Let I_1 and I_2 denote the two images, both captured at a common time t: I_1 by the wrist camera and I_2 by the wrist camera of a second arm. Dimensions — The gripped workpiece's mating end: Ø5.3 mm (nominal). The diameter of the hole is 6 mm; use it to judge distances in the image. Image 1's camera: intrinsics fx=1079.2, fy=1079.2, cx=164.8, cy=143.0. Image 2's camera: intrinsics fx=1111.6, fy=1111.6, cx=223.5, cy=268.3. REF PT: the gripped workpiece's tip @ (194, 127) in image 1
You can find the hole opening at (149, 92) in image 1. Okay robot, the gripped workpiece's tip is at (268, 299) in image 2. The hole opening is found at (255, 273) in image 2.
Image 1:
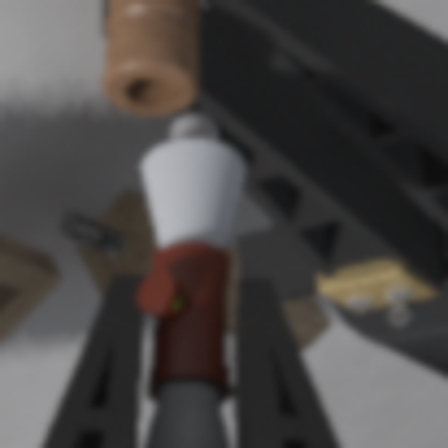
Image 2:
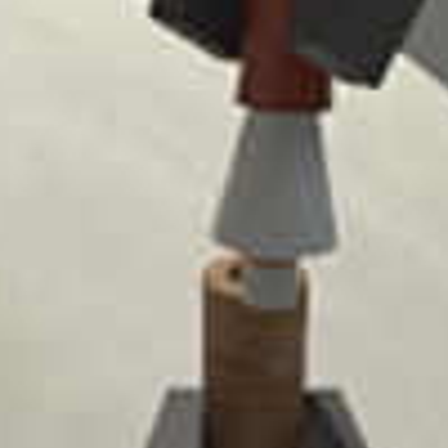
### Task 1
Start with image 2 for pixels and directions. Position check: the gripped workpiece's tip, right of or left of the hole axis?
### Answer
Right
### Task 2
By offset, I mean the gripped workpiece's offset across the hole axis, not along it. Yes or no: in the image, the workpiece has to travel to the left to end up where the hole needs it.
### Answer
Yes
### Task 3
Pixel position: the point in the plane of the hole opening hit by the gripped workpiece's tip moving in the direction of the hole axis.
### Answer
(267, 309)
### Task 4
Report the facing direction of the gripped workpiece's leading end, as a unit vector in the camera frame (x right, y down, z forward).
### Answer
[-0.06, 0.94, 0.34]
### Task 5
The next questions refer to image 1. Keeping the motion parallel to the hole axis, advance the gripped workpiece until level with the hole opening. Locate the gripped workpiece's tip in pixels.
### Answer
(194, 120)
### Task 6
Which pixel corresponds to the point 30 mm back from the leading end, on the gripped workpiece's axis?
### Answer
(189, 357)
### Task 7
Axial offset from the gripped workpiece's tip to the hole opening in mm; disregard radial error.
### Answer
1.0 mm
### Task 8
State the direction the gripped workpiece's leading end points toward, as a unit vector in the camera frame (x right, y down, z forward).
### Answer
[0.03, -0.80, 0.59]
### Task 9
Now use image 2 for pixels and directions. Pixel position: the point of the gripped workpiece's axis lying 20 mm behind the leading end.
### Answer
(285, 88)
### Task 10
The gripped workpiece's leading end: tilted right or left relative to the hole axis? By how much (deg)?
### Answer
Left, 3°
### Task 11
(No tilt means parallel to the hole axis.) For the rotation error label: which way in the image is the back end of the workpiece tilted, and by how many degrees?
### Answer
Right, 3°
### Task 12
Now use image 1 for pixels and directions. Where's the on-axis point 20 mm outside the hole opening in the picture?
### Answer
(142, 248)
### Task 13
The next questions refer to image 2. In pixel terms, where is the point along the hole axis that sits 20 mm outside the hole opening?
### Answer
(258, 79)
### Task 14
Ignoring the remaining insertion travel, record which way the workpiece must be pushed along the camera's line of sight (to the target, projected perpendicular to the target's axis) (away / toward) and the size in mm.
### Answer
Away, 7.9 mm
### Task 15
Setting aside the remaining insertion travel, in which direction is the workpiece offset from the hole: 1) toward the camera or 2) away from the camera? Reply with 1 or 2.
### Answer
1
